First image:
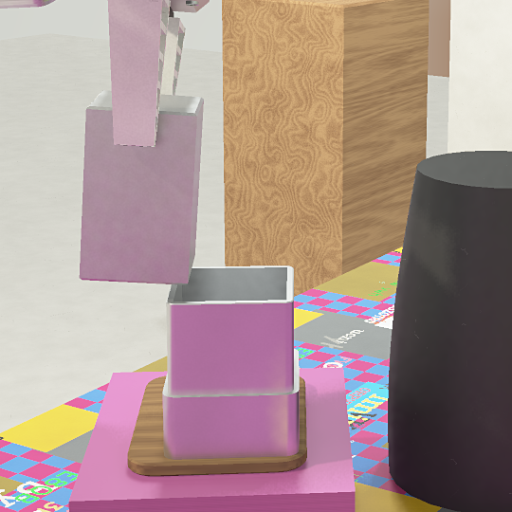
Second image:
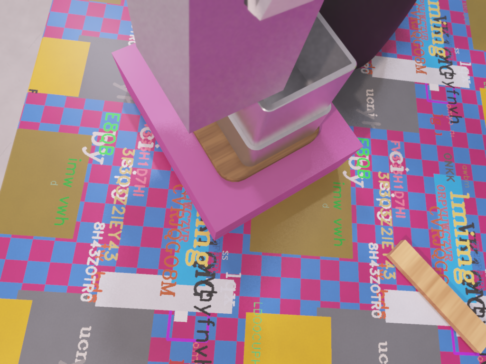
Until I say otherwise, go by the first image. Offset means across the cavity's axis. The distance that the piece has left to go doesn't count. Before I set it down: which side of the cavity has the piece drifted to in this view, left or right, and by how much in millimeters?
Left, 34.8 millimeters
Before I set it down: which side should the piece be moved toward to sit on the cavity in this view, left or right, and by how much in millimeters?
Right, 34.8 millimeters
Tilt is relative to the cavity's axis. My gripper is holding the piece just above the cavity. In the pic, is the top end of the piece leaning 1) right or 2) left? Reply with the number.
1
